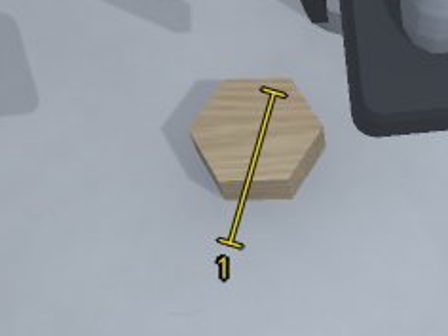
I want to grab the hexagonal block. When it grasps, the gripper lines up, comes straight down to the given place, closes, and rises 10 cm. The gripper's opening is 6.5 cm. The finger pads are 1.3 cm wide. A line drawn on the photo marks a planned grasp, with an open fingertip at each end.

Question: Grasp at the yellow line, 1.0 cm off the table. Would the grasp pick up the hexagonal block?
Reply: No.
